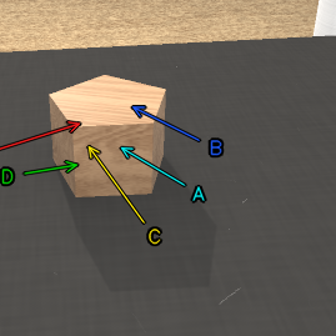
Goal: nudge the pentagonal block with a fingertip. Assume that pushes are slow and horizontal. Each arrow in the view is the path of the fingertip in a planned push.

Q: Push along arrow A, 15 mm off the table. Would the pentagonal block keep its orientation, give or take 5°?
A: Yes
